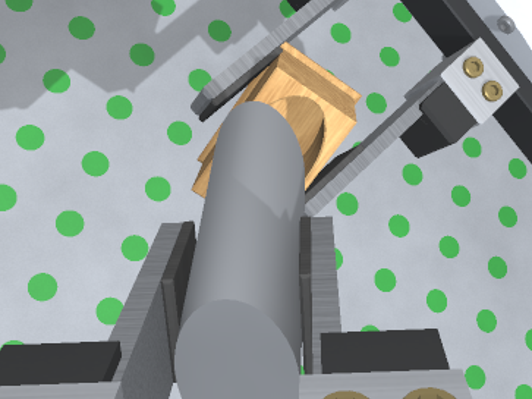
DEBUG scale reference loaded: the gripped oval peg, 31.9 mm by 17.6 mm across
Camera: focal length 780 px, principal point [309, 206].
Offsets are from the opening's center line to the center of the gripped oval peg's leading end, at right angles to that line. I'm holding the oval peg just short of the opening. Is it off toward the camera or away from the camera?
It's off toward the camera.
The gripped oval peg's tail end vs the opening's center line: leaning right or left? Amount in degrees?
Right, 3°
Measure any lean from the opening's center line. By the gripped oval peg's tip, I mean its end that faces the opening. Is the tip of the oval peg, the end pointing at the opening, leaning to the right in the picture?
No
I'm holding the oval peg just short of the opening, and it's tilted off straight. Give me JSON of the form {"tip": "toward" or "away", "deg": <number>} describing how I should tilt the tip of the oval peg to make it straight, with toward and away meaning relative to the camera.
{"tip": "away", "deg": 13}
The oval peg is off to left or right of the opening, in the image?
Left
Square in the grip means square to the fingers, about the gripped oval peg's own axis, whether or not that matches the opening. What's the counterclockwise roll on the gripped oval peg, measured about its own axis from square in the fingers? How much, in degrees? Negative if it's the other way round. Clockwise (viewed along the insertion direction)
+1
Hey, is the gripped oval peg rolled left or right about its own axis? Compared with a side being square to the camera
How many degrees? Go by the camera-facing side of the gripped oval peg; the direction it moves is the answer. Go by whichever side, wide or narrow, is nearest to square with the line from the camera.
Left, 11°
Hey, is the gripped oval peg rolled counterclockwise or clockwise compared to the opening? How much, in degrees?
Counterclockwise, 39°
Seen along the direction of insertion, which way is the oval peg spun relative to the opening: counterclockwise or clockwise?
It's spun counterclockwise.
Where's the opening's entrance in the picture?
[272, 157]
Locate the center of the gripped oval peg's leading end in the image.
[260, 172]
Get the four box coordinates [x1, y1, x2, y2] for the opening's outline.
[221, 97, 323, 213]
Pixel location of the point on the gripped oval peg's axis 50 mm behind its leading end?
[240, 362]
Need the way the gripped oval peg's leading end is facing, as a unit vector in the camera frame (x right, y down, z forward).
[0.01, -0.59, 0.81]
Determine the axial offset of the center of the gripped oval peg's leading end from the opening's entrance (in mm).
30 mm
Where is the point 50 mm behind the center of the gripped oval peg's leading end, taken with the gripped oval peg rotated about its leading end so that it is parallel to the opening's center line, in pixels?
[232, 298]
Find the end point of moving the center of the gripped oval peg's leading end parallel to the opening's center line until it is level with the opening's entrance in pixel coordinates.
[270, 127]
